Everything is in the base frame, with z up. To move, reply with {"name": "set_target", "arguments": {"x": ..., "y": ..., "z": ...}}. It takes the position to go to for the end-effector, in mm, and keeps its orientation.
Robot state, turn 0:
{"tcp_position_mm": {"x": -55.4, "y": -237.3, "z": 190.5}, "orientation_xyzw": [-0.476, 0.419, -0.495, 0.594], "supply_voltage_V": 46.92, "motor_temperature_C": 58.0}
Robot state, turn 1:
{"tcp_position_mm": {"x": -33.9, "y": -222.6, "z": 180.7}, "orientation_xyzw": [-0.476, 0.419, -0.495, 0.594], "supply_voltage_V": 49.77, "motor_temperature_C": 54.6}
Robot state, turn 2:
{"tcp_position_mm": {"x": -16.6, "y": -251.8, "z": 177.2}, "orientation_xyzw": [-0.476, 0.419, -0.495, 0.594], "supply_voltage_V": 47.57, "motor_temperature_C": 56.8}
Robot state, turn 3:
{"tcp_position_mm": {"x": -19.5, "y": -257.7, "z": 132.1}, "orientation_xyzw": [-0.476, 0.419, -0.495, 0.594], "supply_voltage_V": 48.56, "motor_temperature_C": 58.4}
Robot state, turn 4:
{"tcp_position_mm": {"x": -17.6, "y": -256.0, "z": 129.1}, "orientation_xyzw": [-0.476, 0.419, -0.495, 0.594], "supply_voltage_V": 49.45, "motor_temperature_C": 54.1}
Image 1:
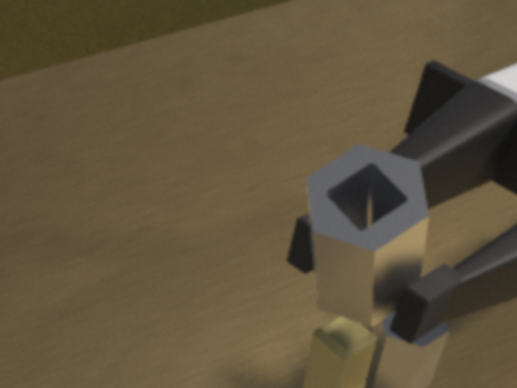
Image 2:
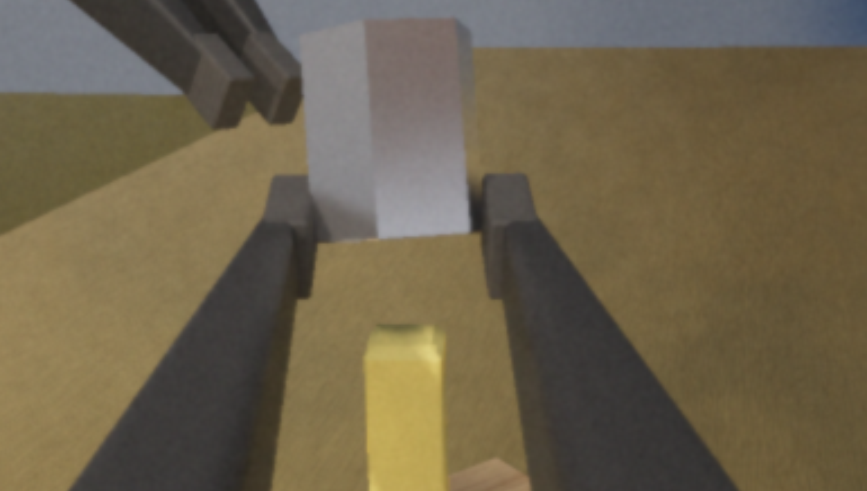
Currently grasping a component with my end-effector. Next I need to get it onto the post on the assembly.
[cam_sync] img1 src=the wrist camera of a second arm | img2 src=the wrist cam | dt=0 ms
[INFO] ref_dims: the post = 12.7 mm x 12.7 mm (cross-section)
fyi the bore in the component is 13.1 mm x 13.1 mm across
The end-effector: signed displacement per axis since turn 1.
{"x": 16.3, "y": -33.4, "z": -51.6}

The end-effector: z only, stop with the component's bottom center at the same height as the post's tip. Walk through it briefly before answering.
Now at {"x": -17.6, "y": -256.0, "z": 129.1}
Move by {"x": 0.0, "y": 0.0, "z": -17.6}
x: -17.6 + 0.0 = -17.6
y: -256.0 + 0.0 = -256.0
z: 129.1 - 17.6 = 111.5
Answer: {"name": "set_target", "arguments": {"x": -17.6, "y": -256.0, "z": 111.5}}

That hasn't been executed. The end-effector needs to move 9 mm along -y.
{"name": "set_target", "arguments": {"x": -17.6, "y": -265.0, "z": 129.1}}
